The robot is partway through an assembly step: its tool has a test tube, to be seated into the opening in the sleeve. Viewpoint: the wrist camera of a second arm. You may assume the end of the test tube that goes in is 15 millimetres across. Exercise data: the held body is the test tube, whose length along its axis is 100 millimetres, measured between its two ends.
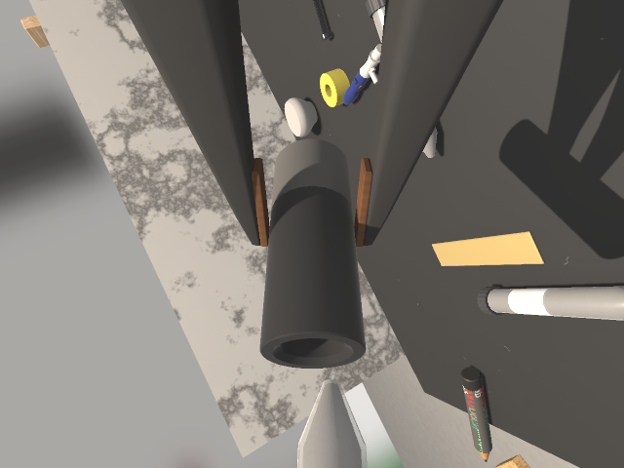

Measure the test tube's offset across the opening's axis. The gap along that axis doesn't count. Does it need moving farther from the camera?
No.

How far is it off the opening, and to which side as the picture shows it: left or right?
4.5 mm to the right

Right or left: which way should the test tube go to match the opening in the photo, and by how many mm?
Left, 4.5 mm

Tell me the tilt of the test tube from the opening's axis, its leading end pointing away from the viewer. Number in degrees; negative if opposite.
1

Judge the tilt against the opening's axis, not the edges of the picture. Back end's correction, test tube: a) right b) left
a

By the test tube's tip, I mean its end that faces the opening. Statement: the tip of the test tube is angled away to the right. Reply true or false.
true
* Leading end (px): (331, 381)
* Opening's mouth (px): (312, 353)
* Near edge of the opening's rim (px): (311, 341)
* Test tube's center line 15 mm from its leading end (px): (331, 452)
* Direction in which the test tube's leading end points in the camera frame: [0.03, -0.79, 0.61]
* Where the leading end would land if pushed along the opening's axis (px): (330, 355)
